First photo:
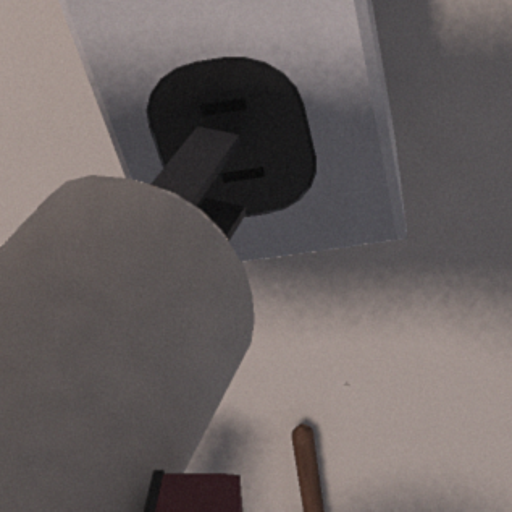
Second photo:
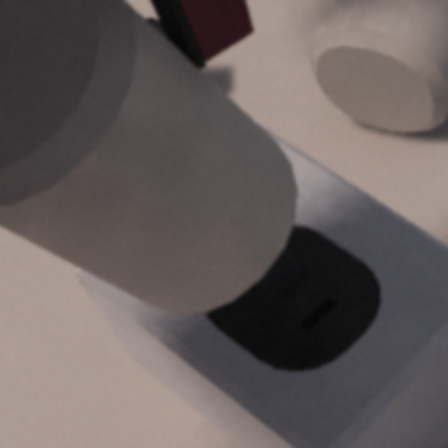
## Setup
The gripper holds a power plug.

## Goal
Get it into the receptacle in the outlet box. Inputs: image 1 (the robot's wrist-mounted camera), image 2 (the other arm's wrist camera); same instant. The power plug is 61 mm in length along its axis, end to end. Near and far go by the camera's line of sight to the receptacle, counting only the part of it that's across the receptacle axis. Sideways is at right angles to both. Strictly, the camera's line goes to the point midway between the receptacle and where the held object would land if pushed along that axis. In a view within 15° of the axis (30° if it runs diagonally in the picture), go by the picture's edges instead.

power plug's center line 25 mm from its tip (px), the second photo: (183, 198)
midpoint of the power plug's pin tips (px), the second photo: (271, 261)
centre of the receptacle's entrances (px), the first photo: (233, 142)
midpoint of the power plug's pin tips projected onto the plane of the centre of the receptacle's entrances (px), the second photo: (283, 291)
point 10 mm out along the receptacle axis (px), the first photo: (226, 184)
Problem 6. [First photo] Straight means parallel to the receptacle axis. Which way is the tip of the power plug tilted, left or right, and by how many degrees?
Right, 18.6 degrees
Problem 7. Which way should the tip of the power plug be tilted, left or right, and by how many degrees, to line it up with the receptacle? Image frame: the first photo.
Left, 18.6 degrees
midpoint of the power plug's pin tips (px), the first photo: (223, 170)
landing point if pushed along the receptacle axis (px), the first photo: (229, 135)
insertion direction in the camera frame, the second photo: [0.06, 0.54, 0.84]
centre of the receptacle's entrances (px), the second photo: (290, 294)
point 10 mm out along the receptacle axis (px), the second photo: (276, 258)
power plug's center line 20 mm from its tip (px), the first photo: (151, 270)
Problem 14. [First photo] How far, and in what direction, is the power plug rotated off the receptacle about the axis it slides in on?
9.8 degrees clockwise
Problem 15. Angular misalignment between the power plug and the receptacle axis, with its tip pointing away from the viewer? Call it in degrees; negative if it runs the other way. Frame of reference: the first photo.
-5.4
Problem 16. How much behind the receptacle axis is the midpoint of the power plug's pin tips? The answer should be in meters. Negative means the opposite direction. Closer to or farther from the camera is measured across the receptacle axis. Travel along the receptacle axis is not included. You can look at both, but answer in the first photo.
-0.0011
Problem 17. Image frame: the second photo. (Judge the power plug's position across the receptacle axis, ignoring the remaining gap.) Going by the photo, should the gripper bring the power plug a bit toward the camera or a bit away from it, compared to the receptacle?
A bit toward the camera, 1.0 mm.
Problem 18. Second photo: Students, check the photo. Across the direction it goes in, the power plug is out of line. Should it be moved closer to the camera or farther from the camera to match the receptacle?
Closer
